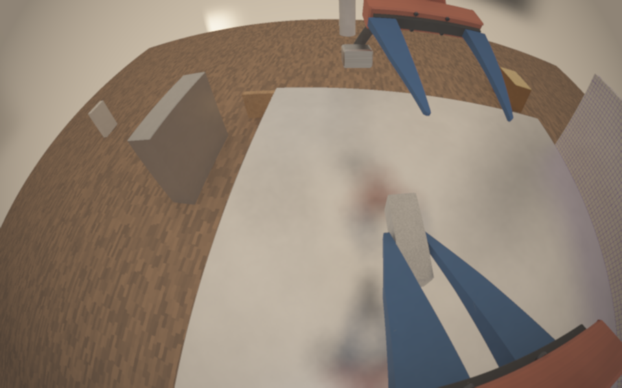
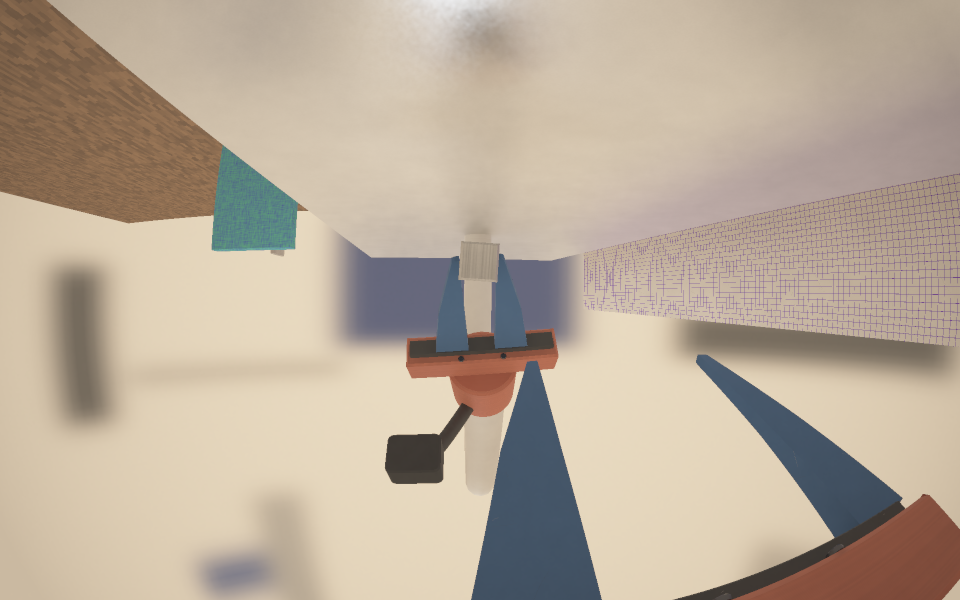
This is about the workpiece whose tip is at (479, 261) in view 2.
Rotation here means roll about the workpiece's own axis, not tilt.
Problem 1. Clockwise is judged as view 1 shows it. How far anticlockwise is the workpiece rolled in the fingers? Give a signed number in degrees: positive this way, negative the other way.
+8
